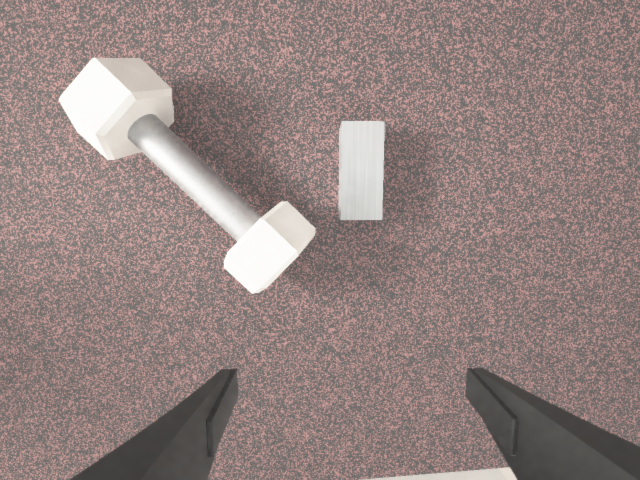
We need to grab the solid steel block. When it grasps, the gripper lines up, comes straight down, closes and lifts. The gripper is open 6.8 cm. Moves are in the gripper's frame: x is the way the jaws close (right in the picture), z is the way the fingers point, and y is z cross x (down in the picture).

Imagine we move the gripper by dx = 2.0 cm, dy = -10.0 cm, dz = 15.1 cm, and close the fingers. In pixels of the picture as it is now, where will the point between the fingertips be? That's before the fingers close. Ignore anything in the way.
(359, 137)

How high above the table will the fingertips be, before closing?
1.1 cm

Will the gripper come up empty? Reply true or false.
false

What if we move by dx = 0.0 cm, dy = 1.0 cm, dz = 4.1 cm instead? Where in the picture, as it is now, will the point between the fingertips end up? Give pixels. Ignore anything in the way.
(341, 351)

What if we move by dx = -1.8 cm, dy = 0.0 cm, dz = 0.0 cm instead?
(293, 382)

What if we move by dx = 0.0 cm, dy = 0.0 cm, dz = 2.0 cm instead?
(346, 351)

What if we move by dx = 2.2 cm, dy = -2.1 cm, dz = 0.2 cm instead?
(425, 310)

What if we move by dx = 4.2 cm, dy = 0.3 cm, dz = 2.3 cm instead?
(458, 353)
